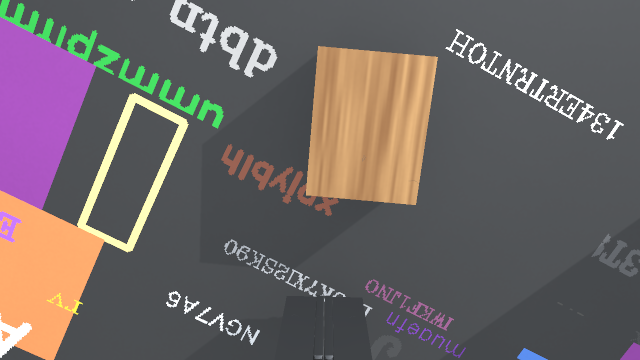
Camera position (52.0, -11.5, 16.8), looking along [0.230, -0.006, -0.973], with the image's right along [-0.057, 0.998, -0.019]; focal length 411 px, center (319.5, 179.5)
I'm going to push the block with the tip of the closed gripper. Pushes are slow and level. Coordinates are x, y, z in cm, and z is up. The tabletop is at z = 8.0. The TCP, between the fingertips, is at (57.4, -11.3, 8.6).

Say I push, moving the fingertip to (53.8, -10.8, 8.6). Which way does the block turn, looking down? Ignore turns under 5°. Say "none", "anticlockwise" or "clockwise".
none
